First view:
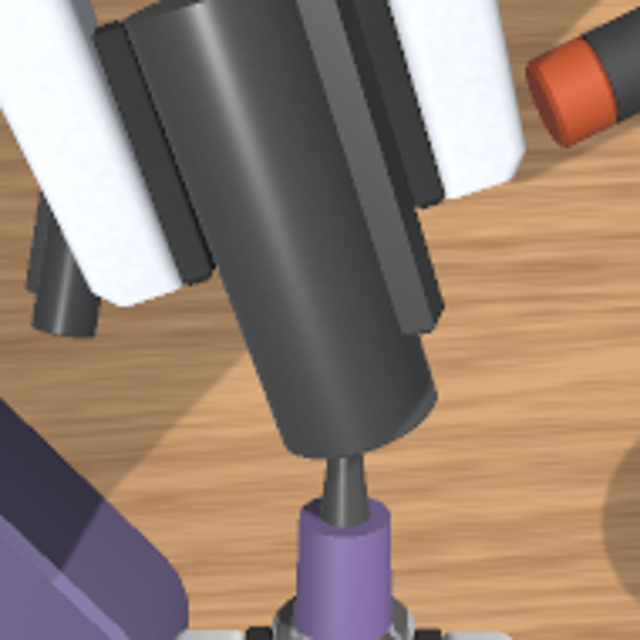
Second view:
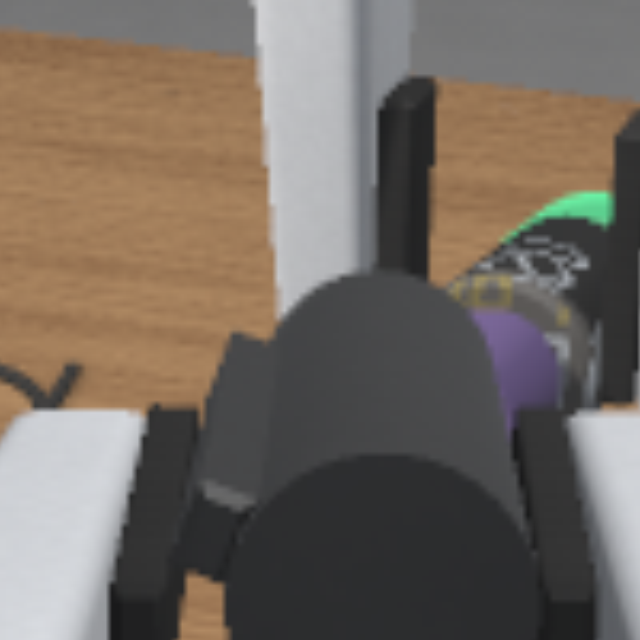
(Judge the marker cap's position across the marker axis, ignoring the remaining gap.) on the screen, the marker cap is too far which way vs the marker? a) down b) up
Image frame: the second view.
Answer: b
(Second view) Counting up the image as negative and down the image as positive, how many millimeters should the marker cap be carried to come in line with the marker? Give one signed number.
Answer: +4.9 mm
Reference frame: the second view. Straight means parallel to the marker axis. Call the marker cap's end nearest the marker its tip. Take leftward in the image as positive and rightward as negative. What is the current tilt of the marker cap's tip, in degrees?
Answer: 18°
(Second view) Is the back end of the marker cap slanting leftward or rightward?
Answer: It slants rightward.
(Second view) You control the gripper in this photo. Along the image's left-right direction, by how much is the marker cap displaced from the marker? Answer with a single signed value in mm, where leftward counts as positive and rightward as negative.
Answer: +0.7 mm
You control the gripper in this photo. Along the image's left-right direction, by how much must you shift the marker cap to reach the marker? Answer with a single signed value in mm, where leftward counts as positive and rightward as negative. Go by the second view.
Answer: -0.7 mm
